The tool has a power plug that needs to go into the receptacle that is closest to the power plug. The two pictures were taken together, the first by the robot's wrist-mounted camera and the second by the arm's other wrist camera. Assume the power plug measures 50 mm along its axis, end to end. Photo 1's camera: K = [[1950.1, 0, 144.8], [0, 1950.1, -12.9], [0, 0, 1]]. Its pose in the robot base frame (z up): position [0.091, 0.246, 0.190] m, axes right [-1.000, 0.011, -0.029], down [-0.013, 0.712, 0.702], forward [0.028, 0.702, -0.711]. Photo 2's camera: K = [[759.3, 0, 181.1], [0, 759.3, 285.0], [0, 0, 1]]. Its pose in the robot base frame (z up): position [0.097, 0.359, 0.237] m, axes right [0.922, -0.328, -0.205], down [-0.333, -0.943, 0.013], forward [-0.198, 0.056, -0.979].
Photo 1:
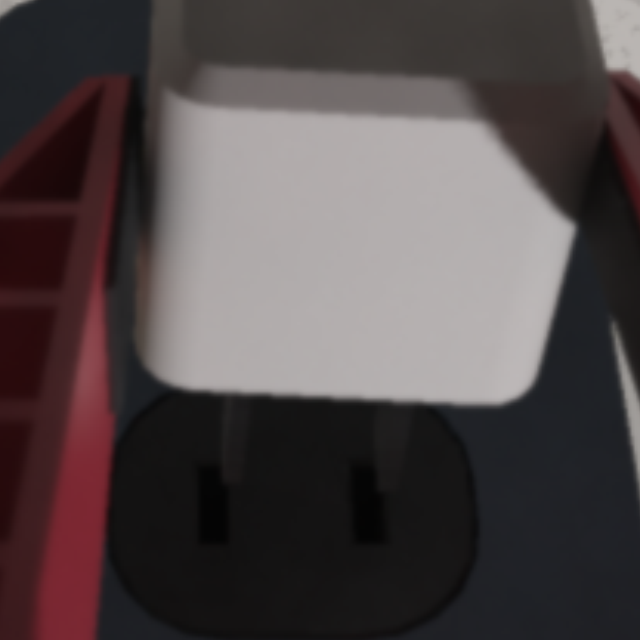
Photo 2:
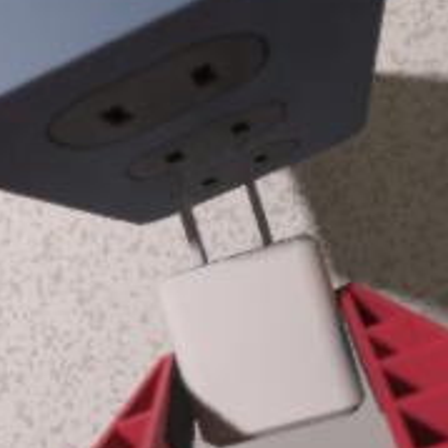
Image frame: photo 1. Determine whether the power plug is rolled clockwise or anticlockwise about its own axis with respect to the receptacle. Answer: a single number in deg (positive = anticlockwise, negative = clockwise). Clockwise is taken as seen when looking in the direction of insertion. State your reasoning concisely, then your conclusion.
Across its tip, its midline runs from (222, 454) to (393, 463)
Matched to the receptacle, that would run from (222, 454) to (393, 463)
So it's rolled about 0°
=> 0
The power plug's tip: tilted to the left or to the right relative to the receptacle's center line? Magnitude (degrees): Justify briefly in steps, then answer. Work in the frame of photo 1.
Tip at (307, 459)
30 mm back along its center line: (347, 206)
If it were straight, that would be at (310, 233)
The difference has a component of 37.0 px to the right
At about 13.82 px/mm, that's 37.0 / 13.82 = 2.7 mm
Its back end leans asin(2.7 / 30) = 5° that way, so its tip points to the left
=> left, 5 degrees
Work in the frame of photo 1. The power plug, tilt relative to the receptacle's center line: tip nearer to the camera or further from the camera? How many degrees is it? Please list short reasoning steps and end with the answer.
If it were straight, the power plug would be seen about 32° from end-on
It's seen about 37° from end-on
Its back end leans 37 - 32 = 5° further from the camera, so its tip points nearer to the camera
=> nearer, 5 degrees
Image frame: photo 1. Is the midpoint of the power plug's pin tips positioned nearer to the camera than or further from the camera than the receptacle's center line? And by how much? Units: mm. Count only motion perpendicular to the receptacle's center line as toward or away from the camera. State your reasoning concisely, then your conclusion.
Photo 1: tip at (307, 459), receptacle at (290, 501)
Photo 2: tip at (205, 158), receptacle at (206, 143)
Let g be the gap along the axis, d the offset away from photo 1's camera, and s the offset to the right in photo 1
s ≈ 1.4 mm
In photo 1 it looks 3.4 mm out along the axis: 0.51 g + 0.86 d - 0.01 s = 3.4
In photo 2 it looks 2.5 mm out along the axis: 0.98 g + 0.22 d + 0.01 s = 2.5
Solving: g = 1.9 mm, d = 2.8 mm
=> further, 2.8 mm
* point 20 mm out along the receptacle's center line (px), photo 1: (290, 361)
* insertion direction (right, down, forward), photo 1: [0.05, 0.71, 0.70]
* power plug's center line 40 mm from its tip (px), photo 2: (270, 368)
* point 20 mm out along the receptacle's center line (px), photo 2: (248, 247)
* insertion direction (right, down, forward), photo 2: [-0.37, -0.93, 0.06]
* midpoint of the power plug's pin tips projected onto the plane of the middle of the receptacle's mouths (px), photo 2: (202, 149)
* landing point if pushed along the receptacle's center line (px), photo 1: (307, 471)
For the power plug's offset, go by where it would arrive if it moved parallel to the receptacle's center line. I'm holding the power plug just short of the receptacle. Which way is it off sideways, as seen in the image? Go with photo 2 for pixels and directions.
Left.
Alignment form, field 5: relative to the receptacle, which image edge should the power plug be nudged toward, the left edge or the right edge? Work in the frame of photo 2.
Right edge
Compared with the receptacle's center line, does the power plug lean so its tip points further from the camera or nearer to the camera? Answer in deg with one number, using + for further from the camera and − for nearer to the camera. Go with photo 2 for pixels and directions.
-6
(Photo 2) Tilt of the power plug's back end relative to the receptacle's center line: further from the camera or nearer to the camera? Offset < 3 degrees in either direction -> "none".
further
